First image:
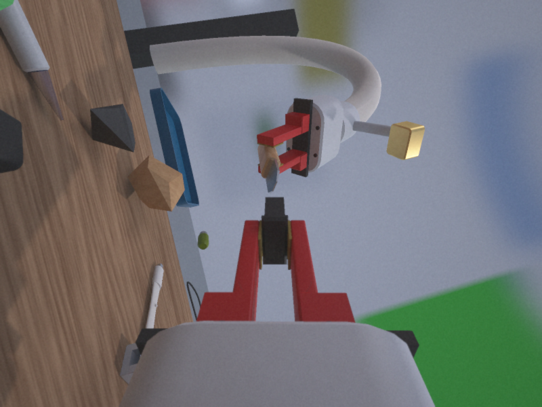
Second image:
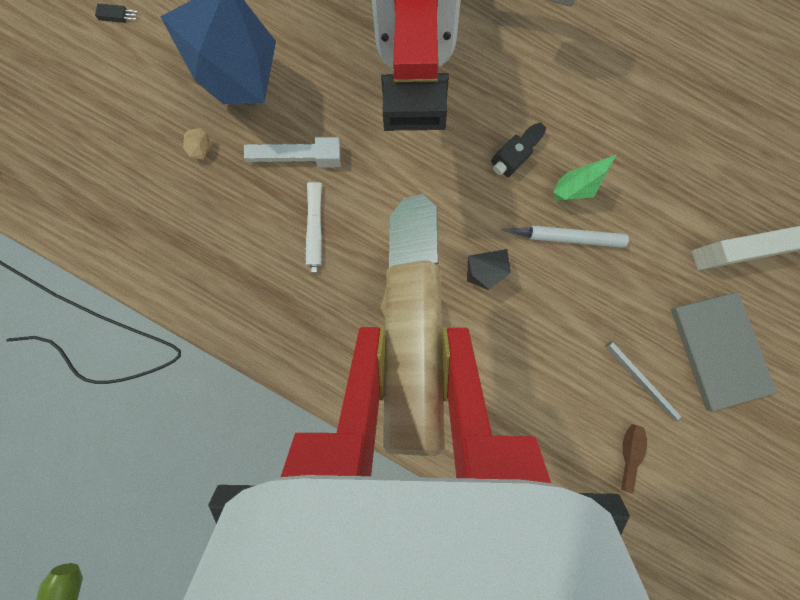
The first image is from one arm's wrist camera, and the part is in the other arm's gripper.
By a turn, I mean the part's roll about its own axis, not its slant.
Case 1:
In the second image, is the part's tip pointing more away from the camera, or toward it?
away
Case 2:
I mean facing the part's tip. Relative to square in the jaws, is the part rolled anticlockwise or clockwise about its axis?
clockwise
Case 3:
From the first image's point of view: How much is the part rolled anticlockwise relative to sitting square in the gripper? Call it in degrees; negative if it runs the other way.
-22
